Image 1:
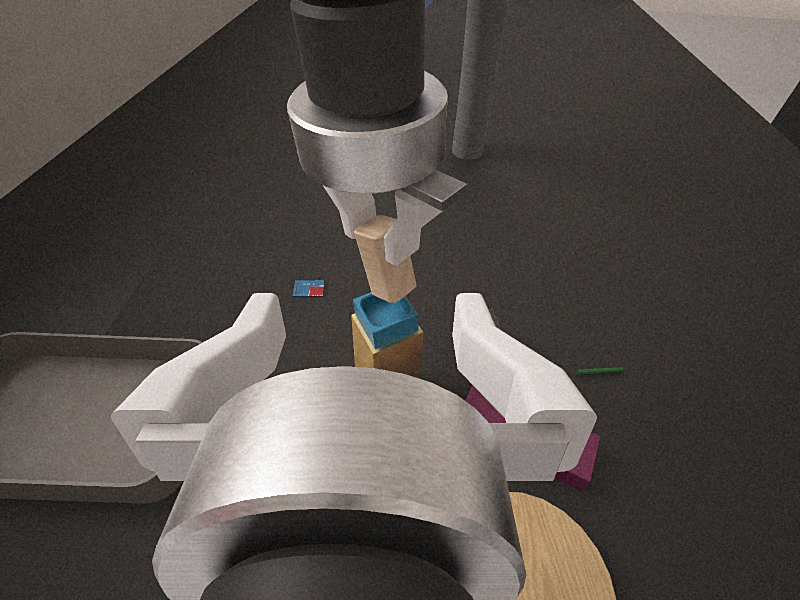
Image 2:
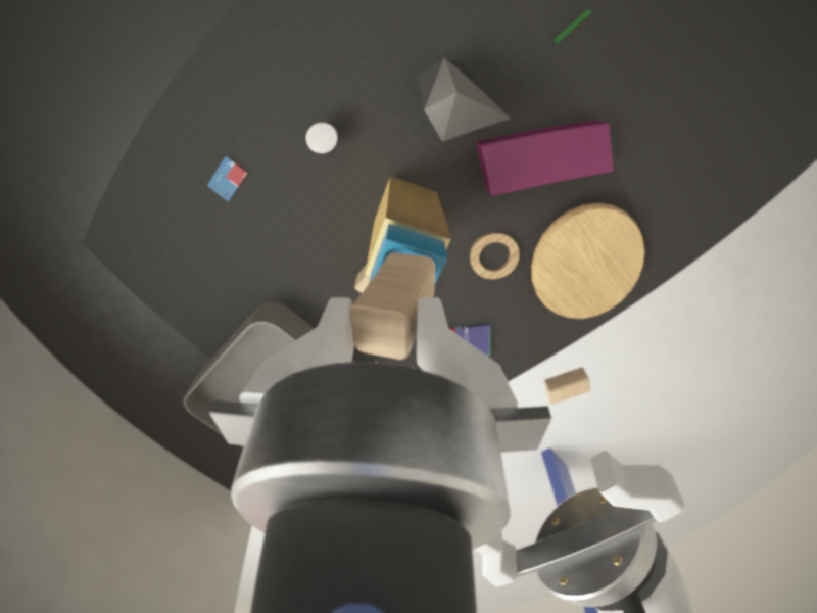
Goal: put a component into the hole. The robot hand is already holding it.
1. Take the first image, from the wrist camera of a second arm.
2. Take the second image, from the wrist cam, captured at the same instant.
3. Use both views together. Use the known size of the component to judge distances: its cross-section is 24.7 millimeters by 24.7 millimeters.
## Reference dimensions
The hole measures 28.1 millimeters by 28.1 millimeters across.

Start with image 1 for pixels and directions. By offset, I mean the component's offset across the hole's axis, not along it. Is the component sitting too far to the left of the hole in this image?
No

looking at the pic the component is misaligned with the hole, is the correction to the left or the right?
to the left

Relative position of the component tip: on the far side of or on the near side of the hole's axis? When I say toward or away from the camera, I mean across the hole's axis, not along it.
Far side

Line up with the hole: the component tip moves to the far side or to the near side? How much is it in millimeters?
3.0 mm to the near side

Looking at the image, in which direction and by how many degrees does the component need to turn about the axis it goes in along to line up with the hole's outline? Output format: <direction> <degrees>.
clockwise 20

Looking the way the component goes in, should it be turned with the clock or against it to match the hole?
With it

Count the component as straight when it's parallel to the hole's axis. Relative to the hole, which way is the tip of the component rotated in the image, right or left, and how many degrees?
Right, 8 degrees

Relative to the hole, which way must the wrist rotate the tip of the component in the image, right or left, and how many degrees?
Left, 8 degrees

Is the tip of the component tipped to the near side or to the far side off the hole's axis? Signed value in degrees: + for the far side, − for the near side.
-13

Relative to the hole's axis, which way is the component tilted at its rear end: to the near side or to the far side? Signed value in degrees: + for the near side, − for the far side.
-13

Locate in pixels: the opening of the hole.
(384, 306)

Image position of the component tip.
(394, 290)

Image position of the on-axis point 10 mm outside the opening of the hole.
(383, 296)

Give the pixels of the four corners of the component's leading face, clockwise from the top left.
(371, 294), (394, 277), (417, 286), (394, 304)

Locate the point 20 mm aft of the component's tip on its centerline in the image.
(388, 265)

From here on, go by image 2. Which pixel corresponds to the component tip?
(411, 275)

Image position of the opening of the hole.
(406, 274)

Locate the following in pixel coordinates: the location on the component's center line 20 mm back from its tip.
(399, 296)

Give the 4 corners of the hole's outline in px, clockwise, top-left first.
(389, 245), (440, 261), (421, 301), (374, 287)

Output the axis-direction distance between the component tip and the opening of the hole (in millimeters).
12.6

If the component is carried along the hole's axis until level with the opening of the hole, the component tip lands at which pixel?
(411, 262)

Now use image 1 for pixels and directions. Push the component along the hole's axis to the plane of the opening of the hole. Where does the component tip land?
(395, 302)

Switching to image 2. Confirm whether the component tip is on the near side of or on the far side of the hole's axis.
Near side

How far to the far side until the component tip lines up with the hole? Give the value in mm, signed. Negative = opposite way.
7.7

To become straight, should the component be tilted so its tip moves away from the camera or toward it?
It should be tilted so its tip moves toward the camera.

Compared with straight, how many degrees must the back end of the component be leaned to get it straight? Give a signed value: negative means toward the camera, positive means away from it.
+3°
